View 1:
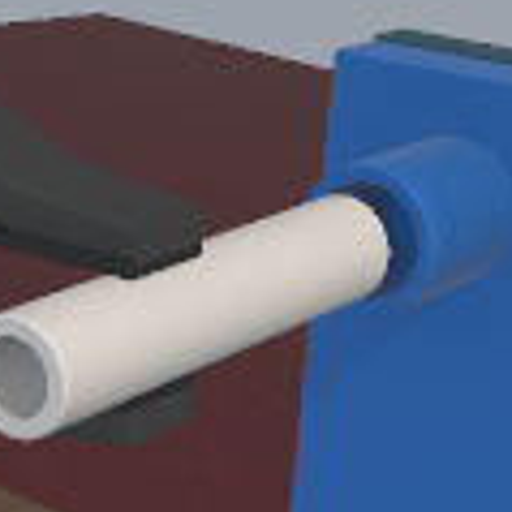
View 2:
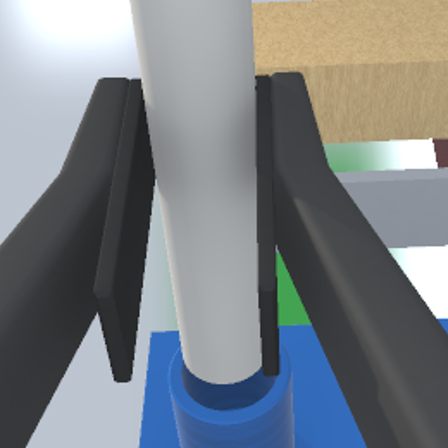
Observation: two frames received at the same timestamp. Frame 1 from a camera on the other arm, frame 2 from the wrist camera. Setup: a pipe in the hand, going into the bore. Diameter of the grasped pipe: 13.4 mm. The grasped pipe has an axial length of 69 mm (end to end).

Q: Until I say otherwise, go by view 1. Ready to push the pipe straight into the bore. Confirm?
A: Yes. It's lined up and straight, so push it straight in.
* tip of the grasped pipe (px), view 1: (341,247)
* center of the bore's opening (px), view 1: (363,242)
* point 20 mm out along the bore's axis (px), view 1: (283,272)
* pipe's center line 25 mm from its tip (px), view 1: (237,289)
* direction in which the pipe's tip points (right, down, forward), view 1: [0.53, -0.34, 0.78]
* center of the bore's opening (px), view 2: (229,369)
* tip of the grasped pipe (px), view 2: (225,348)
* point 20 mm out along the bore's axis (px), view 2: (220,285)
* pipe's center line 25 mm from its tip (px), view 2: (214,234)
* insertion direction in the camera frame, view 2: [0.02, 0.76, 0.65]
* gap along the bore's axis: 6 mm
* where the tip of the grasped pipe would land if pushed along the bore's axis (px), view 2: (228,369)
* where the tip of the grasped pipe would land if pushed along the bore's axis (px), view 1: (362,240)
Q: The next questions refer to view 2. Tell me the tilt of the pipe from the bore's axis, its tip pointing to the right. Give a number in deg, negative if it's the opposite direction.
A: -1
